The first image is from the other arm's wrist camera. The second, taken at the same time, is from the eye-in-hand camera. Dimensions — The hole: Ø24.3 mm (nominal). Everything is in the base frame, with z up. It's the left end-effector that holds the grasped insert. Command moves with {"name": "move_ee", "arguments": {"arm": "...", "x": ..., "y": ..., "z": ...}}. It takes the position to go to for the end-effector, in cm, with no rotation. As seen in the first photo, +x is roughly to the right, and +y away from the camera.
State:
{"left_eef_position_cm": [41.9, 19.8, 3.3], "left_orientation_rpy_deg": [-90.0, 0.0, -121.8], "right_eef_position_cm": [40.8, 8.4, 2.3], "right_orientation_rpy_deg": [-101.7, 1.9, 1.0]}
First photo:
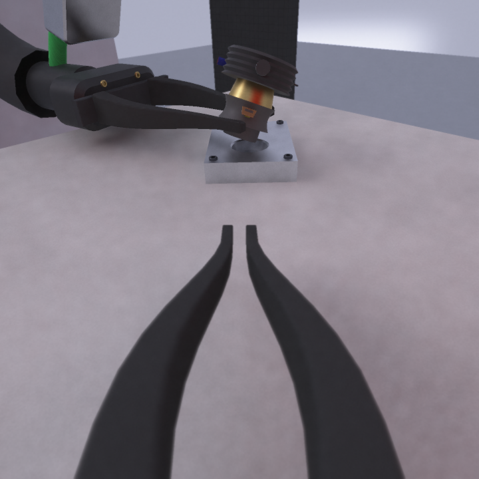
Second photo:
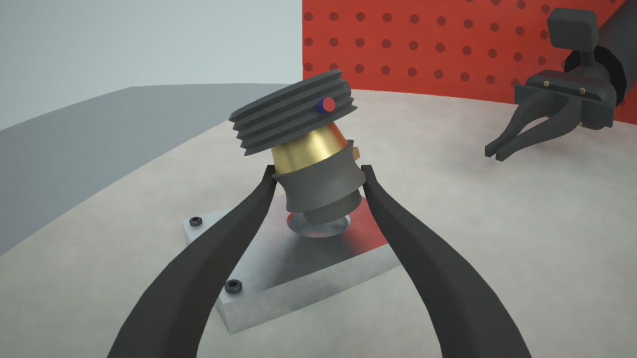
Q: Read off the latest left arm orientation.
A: [-90.0, 0.0, -121.8]
